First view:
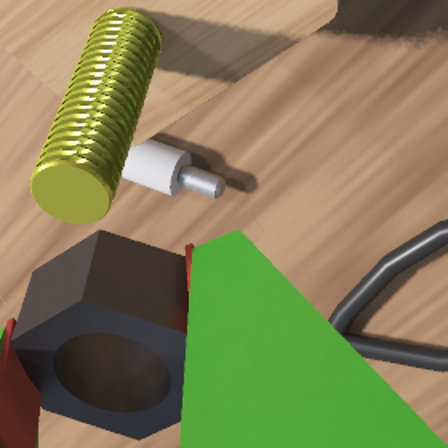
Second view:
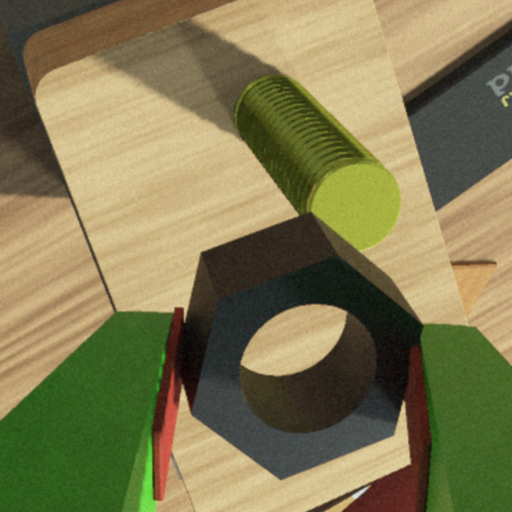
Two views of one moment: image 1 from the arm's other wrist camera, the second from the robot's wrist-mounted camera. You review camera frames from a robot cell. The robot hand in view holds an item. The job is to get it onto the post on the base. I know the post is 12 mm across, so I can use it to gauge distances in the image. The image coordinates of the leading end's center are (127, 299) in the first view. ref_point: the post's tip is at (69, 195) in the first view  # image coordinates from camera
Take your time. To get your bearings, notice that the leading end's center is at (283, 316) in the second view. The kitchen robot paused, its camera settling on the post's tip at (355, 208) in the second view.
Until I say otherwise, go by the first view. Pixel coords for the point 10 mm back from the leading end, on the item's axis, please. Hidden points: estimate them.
(112, 372)
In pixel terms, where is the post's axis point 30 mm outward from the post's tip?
(3, 379)
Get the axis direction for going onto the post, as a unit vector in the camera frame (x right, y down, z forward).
[0.25, -0.56, 0.79]
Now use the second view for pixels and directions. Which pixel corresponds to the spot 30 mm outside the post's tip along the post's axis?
(460, 328)
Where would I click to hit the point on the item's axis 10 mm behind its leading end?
(308, 368)
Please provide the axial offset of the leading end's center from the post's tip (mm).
22.1 mm
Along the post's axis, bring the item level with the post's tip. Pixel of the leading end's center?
(231, 227)
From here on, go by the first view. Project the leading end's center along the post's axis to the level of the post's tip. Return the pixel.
(163, 166)
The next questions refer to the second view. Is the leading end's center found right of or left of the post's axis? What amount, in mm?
left, 14.9 mm
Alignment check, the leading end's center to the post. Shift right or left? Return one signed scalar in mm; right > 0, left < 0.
14.9
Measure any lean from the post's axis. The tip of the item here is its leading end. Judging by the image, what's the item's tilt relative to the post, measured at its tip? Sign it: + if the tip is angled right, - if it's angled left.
3°
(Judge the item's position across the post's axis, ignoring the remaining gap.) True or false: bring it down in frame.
False
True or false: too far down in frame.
True
